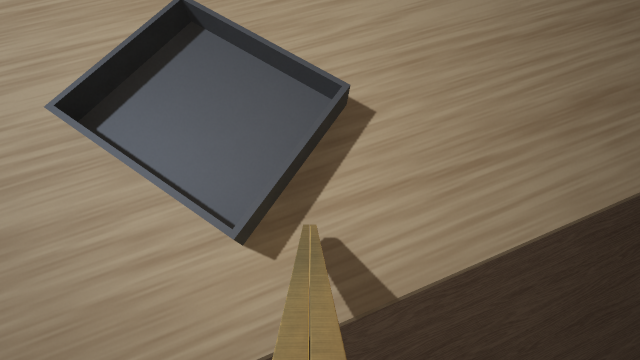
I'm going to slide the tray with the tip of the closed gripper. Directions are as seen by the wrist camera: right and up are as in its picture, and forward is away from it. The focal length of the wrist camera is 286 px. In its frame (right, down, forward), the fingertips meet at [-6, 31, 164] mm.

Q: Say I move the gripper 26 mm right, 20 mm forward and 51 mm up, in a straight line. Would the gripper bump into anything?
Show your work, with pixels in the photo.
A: Path of the gripper's tip: [309, 233] to [351, 149]
Height above the table: 10 mm to 10 mm
Nothing is in the way.
Answer: No.

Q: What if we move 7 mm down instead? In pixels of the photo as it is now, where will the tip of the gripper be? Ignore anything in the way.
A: [308, 245]

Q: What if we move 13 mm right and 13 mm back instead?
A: [333, 237]

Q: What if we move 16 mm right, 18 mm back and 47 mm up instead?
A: [340, 147]
